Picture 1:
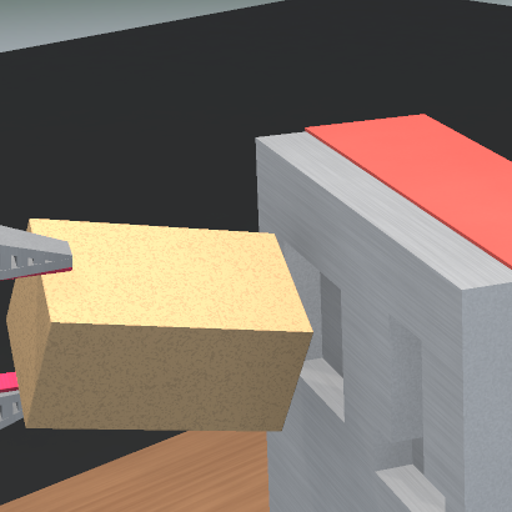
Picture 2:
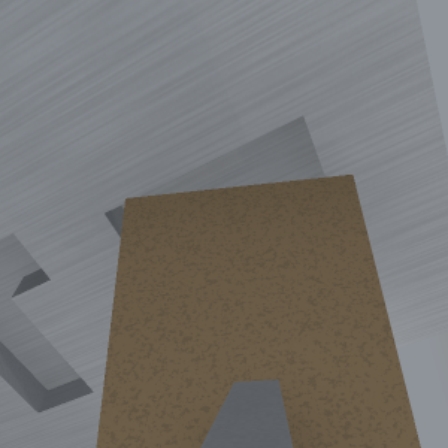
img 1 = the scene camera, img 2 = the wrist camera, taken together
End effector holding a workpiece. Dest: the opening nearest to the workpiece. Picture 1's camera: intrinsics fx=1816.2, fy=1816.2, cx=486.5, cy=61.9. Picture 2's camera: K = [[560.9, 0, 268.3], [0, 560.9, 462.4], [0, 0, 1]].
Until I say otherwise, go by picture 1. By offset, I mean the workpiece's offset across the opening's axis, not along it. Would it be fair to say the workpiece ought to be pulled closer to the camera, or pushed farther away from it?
pulled

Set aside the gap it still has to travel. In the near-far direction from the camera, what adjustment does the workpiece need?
Move it nearer the camera.

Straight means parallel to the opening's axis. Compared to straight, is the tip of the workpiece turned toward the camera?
No

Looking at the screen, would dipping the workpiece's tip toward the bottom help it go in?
No

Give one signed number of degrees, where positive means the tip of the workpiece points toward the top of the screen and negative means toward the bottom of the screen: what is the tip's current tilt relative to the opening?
-11

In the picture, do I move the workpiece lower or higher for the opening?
Move it lower in the picture.

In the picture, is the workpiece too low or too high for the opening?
It's too high in the picture.

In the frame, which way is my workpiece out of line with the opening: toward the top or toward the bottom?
top

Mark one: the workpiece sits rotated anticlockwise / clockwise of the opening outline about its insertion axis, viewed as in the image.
clockwise
